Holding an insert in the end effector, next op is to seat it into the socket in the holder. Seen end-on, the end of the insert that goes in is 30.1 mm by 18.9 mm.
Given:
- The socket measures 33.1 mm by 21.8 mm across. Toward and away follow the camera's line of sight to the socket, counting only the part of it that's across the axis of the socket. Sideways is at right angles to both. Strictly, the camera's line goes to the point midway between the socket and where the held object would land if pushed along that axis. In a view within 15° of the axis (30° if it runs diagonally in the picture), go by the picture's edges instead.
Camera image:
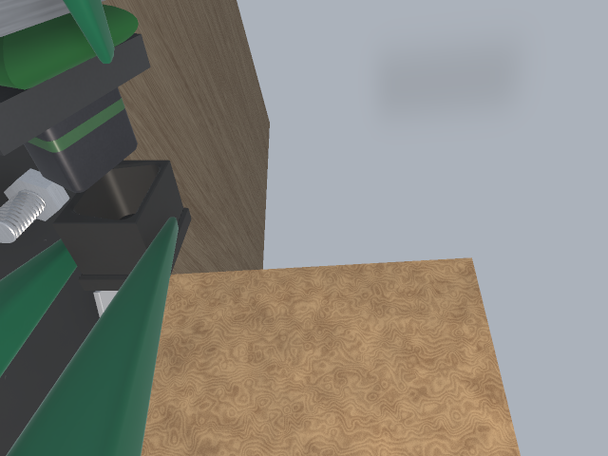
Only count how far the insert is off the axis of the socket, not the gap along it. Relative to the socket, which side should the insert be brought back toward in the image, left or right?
Right

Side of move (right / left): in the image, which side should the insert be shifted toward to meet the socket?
Right

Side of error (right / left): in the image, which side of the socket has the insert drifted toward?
Left

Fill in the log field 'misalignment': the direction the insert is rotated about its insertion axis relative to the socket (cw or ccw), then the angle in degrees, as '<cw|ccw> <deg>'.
cw 18

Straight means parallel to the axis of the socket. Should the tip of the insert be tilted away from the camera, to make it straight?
No

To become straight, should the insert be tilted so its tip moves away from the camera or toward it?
It should be tilted so its tip moves toward the camera.

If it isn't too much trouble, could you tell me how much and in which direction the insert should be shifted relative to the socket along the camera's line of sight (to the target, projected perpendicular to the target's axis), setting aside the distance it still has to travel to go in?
4.0 mm toward the camera

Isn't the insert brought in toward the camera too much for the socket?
No
